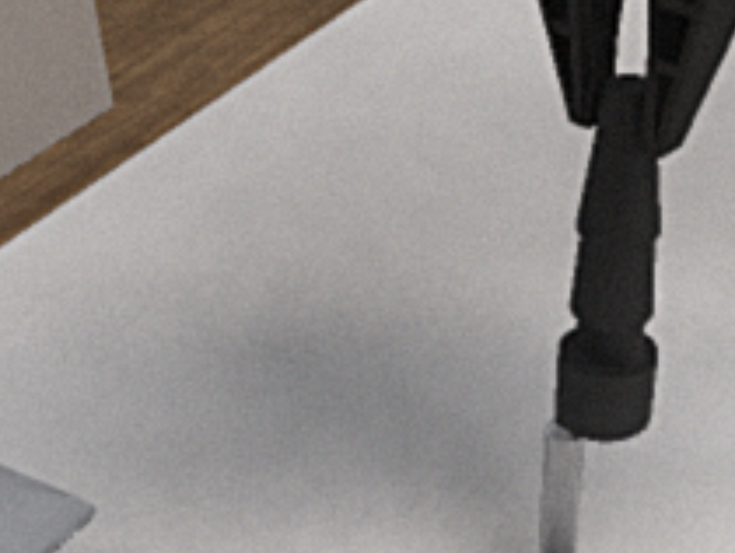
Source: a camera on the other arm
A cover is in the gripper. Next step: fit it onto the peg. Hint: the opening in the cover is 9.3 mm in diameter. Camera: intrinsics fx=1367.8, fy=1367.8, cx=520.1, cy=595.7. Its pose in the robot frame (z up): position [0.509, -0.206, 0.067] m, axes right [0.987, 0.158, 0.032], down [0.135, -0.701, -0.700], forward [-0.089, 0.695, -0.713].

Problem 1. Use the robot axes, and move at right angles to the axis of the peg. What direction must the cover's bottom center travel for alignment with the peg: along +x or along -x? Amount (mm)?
-x, 7.4 mm
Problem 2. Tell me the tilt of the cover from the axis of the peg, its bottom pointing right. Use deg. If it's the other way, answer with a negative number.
0.4
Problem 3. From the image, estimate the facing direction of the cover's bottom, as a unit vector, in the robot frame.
[0.01, -0.04, -1.00]
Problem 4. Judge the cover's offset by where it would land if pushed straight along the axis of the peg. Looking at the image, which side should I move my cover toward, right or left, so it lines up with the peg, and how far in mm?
Left, 7.6 mm
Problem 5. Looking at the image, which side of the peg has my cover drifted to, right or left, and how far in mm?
Right, 7.6 mm
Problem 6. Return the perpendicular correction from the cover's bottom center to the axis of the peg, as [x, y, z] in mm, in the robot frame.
[-7.4, -3.6, 0.0]
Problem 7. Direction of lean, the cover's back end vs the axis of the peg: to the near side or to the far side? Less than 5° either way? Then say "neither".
neither
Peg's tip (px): (566, 421)
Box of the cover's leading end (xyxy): [554, 385, 651, 443]
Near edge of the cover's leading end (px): (600, 442)
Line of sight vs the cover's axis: 54.4°
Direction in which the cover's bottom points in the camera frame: [-0.03, 0.73, 0.69]
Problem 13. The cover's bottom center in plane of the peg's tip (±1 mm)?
Yes
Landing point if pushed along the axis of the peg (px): (602, 415)
